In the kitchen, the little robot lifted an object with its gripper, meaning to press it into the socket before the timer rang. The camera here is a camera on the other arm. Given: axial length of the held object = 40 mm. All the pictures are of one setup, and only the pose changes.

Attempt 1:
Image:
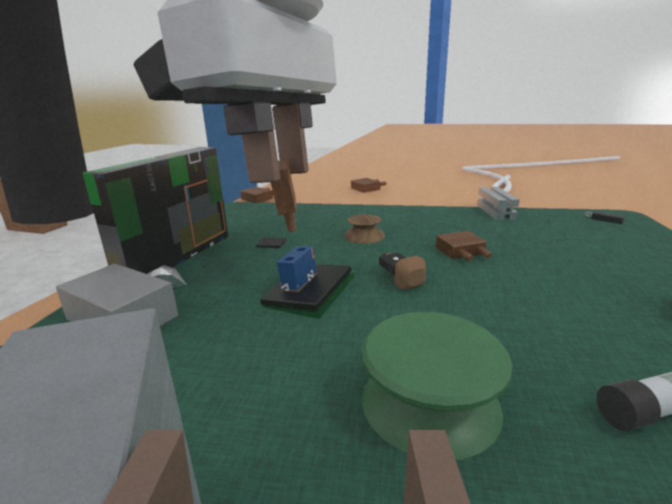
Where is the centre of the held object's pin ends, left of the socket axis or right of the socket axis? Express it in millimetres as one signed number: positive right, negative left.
0.8
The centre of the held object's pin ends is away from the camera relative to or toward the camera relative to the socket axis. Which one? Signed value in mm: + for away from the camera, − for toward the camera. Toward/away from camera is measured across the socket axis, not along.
2.0
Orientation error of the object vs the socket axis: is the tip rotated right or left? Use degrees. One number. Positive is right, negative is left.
3
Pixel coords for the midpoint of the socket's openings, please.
[295, 254]

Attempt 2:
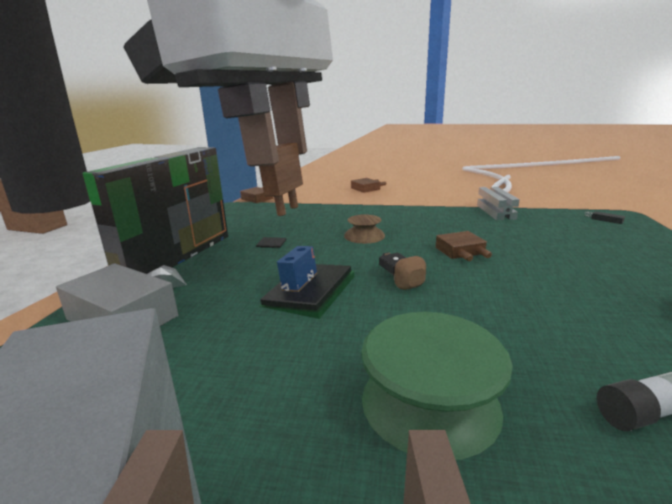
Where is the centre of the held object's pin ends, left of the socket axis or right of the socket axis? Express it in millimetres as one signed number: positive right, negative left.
0.0
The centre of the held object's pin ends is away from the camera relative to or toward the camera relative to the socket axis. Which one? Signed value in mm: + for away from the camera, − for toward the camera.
0.0
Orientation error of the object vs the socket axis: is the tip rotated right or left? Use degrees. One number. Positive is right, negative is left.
0
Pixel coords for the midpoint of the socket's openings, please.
[295, 254]

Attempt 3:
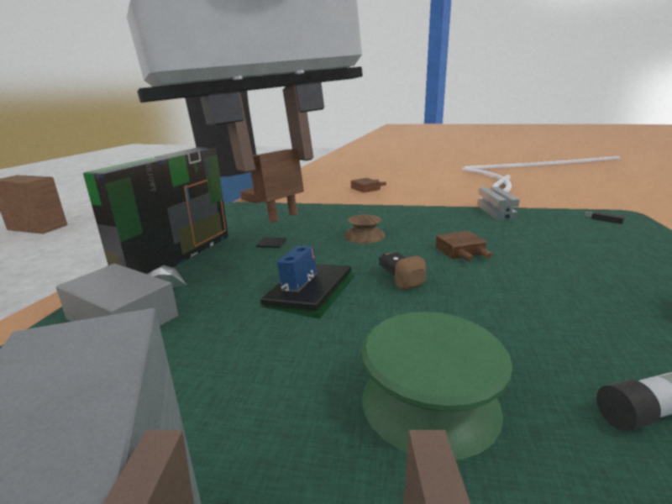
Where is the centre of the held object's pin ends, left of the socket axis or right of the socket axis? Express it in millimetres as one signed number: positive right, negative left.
-3.3
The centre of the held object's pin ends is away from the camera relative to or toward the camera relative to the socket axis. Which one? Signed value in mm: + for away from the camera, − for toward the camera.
-5.3
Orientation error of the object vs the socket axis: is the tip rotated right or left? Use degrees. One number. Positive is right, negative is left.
-1
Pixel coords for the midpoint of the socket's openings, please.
[295, 254]

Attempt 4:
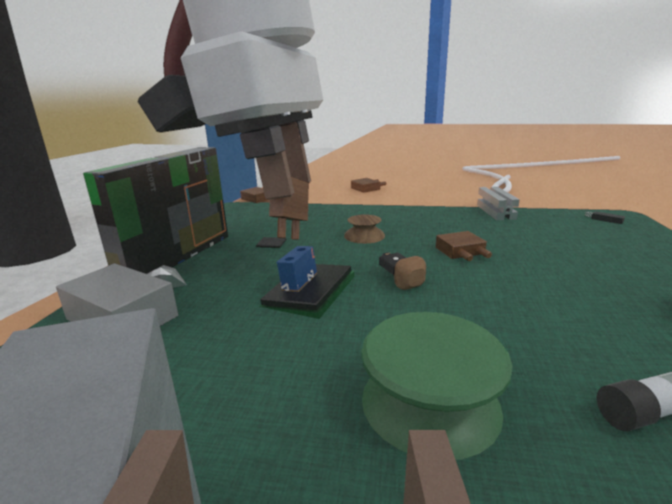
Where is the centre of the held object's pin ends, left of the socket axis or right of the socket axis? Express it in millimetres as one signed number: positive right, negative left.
-2.9
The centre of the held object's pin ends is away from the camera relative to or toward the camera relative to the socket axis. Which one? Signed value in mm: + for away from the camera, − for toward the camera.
9.6
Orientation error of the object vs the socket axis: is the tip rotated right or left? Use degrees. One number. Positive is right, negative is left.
-12
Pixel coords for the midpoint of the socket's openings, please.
[295, 254]

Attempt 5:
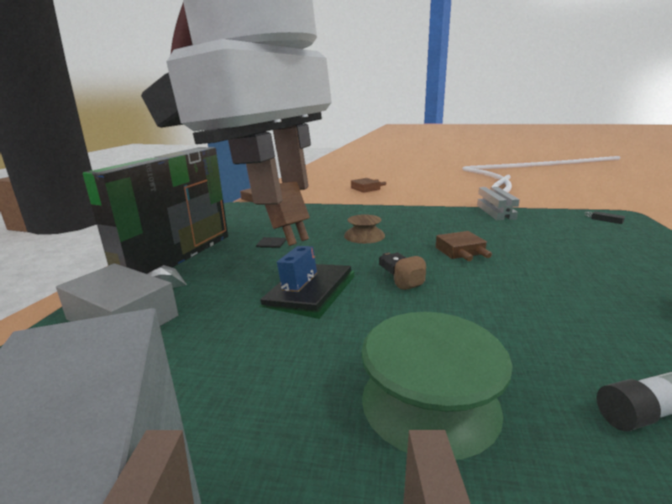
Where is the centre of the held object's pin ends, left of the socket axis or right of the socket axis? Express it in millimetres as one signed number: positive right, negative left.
3.6
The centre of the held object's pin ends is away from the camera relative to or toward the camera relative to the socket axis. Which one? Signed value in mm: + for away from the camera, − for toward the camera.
5.4
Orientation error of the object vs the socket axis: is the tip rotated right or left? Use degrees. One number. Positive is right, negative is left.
10
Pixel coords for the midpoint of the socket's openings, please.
[295, 254]

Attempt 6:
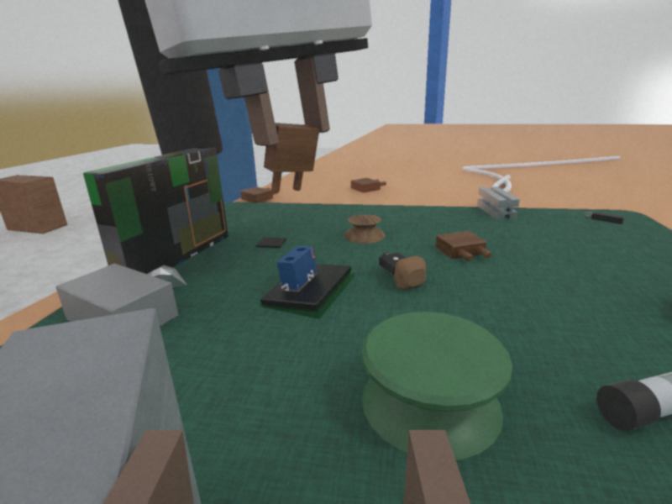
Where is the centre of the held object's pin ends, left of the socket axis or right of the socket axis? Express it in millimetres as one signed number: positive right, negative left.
0.9
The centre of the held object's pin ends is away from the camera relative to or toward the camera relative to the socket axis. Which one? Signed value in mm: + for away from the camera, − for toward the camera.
3.3
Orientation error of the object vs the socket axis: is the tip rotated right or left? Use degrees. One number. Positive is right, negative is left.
-16
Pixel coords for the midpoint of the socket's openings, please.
[295, 254]

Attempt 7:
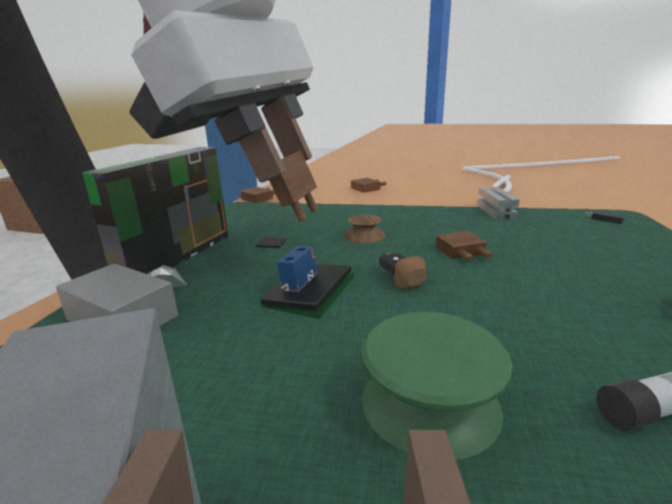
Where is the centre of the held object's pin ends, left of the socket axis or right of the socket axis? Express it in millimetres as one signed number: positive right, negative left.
12.6
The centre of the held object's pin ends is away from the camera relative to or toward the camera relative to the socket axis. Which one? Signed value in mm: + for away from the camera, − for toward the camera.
8.2
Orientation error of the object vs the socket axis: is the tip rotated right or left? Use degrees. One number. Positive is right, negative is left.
16
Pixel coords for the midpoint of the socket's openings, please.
[295, 254]
